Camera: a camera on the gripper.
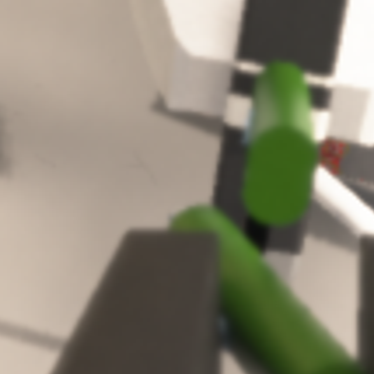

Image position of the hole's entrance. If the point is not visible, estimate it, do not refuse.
(254, 235)
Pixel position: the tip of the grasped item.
(183, 227)
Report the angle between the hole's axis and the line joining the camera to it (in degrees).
16.3 deg
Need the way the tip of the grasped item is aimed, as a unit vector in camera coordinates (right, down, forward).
[-0.36, -0.41, 0.84]
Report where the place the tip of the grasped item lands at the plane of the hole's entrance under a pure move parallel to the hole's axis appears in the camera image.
(197, 166)
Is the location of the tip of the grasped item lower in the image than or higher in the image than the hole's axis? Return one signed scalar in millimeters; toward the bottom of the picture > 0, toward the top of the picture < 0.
-7.9
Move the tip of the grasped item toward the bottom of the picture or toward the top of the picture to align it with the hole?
Down
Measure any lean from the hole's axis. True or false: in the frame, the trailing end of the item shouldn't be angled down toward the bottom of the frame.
True
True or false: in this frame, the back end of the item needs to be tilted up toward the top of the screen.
True
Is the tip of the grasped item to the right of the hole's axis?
No
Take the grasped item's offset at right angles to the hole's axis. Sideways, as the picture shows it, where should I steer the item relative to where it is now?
Further right
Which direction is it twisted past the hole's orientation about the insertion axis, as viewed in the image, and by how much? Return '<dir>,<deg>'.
counterclockwise,23.6
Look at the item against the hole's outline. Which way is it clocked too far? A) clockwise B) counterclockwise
B
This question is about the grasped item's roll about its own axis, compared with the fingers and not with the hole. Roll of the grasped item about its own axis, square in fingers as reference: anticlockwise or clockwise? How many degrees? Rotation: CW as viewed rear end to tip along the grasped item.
Anticlockwise, 13.3 deg
